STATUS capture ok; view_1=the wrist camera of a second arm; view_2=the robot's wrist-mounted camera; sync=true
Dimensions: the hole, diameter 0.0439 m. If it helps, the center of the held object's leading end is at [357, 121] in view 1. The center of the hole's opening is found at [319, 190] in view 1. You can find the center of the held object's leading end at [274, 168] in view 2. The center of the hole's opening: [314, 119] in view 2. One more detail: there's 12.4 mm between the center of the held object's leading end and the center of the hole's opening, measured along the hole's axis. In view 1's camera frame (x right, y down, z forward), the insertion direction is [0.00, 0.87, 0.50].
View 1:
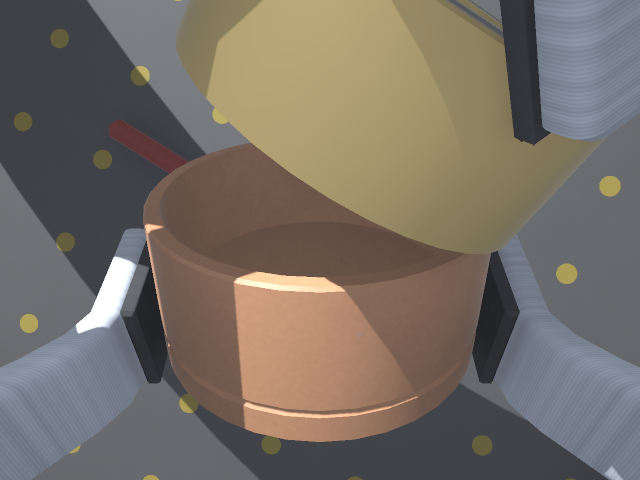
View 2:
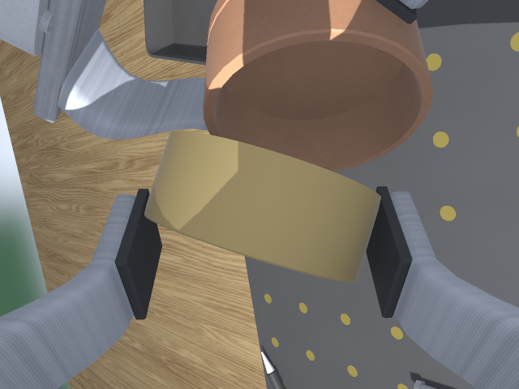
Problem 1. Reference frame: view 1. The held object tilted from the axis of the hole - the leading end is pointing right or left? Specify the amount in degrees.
30 degrees left

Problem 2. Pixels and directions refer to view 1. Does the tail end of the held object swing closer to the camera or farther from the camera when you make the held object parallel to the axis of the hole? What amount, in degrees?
4 degrees farther

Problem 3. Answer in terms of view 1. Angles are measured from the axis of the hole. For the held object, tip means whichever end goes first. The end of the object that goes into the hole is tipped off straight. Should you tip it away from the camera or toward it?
toward

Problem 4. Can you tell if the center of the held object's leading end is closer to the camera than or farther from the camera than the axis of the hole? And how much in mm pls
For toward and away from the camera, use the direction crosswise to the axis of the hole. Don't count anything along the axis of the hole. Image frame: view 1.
7.8 mm closer

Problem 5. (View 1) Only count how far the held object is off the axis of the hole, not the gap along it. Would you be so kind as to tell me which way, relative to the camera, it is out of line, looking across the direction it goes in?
Toward the camera
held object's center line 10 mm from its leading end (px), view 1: [406, 44]
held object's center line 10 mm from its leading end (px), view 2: [259, 215]
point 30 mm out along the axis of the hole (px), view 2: [325, 251]
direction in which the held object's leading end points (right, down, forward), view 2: [0.30, -0.95, 0.05]
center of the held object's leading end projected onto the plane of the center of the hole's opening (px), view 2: [273, 119]
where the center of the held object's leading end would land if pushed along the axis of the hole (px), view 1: [354, 216]

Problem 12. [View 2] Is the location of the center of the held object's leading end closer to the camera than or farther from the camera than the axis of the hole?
closer
